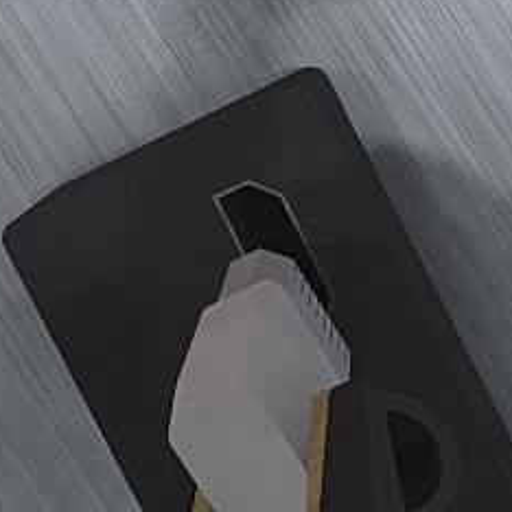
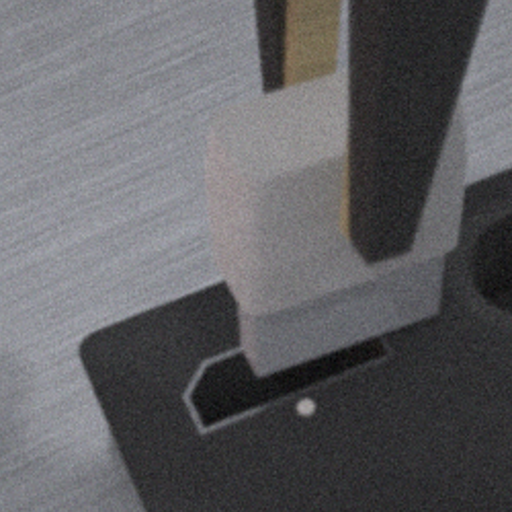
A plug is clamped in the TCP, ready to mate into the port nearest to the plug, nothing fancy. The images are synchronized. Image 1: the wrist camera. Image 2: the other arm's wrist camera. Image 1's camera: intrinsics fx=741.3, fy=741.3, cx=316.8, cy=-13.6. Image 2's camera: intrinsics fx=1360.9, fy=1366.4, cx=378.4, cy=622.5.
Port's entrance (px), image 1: (279, 258)
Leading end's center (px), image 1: (297, 316)
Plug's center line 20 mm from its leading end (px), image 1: (279, 425)
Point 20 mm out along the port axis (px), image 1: (250, 334)
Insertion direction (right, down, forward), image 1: [0.12, -0.09, 0.99]
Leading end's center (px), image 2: (334, 322)
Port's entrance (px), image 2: (283, 365)
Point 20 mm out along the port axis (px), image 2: (259, 249)
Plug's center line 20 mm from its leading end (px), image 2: (336, 192)
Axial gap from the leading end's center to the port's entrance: 4.0 mm
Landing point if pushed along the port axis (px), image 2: (338, 344)
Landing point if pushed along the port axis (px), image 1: (301, 302)

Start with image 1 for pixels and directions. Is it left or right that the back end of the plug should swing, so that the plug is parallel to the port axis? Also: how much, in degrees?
5 degrees left

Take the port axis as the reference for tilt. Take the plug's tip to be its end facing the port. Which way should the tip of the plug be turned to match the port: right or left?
Right

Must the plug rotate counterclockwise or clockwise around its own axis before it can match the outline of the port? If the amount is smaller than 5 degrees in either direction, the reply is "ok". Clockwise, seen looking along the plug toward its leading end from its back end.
ok

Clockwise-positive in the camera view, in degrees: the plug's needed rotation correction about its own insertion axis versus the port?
2°

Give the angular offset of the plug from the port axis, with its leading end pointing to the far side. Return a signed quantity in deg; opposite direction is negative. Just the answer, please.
-5

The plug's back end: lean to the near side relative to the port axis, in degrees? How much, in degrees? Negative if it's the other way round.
-5

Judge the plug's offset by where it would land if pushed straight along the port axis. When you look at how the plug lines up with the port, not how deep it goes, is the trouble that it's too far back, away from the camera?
Yes

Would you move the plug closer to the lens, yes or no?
Yes

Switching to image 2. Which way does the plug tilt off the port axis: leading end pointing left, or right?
Left

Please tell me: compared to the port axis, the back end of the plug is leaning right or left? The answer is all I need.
Right

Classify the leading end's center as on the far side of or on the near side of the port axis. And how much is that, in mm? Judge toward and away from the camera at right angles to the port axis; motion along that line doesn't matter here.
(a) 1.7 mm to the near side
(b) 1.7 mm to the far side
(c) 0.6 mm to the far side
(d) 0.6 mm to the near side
b

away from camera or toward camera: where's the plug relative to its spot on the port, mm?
away from camera, 1.7 mm
